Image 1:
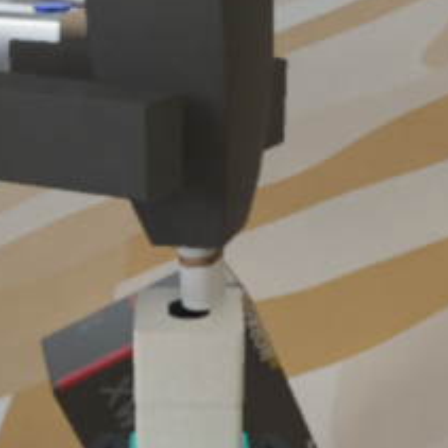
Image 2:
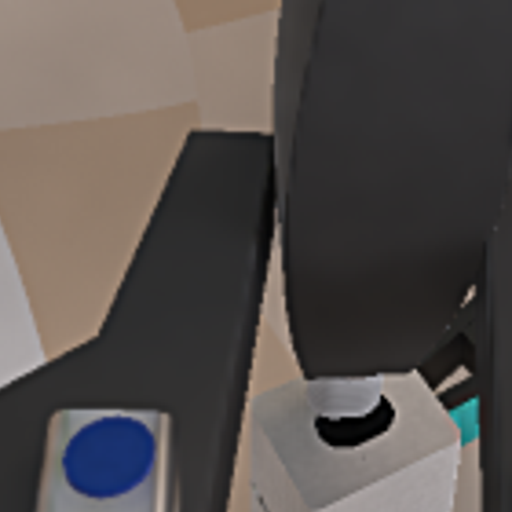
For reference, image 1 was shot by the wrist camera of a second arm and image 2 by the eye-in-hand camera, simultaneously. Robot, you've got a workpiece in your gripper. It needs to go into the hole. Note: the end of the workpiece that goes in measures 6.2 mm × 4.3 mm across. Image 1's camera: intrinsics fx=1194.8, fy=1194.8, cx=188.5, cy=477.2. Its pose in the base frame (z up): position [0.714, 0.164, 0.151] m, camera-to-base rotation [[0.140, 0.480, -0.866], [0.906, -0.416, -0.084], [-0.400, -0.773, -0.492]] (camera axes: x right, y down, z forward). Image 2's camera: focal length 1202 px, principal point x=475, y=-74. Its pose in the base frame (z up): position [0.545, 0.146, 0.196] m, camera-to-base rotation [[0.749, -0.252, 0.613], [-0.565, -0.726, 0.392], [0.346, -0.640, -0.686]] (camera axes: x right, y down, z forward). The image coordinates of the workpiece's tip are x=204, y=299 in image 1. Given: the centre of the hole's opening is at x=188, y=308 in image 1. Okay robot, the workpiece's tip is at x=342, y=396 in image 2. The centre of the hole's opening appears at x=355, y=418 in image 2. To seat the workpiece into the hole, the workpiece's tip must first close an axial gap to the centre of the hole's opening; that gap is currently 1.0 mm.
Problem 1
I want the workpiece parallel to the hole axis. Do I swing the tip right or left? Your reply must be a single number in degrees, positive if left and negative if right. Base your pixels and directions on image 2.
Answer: -3.8
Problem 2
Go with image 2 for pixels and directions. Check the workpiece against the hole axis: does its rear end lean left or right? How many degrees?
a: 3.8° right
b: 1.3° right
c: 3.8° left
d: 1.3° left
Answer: a
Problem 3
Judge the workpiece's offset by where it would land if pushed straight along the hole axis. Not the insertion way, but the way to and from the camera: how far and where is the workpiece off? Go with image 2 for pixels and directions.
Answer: 1.4 mm too far from the camera
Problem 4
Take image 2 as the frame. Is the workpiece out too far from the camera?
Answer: Yes
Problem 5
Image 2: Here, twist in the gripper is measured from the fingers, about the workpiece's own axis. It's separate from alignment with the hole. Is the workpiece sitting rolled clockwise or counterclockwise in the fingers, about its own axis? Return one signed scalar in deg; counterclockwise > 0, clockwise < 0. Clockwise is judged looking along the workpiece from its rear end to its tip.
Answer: 9.6
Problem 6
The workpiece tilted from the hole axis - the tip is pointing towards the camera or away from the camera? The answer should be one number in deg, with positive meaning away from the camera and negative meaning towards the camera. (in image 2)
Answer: 3.0
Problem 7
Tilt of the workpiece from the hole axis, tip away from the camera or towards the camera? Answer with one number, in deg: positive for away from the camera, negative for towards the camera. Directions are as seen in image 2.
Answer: 3.0
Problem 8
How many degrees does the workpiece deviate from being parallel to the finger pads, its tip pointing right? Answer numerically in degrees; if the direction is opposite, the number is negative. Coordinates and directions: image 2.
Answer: -3.8
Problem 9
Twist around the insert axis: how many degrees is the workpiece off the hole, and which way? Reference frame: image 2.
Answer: 21.8°, clockwise
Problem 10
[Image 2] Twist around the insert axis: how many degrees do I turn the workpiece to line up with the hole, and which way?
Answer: 21.8°, counterclockwise
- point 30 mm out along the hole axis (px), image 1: x=188, y=28
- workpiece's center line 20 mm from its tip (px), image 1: x=190, y=121
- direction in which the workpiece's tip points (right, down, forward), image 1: [0.08, 0.86, 0.51]
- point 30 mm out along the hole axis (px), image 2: x=372, y=127
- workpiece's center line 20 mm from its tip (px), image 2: x=369, y=221
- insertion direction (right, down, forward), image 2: [-0.09, 0.88, 0.47]
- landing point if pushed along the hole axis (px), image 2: x=342, y=404
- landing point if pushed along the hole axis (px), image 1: x=204, y=308
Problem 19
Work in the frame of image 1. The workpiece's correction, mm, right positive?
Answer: -1.8 mm
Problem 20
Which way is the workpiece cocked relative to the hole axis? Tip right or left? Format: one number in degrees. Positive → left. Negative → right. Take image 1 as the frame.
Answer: -4.5
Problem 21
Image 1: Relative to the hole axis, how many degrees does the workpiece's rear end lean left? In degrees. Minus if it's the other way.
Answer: 4.5
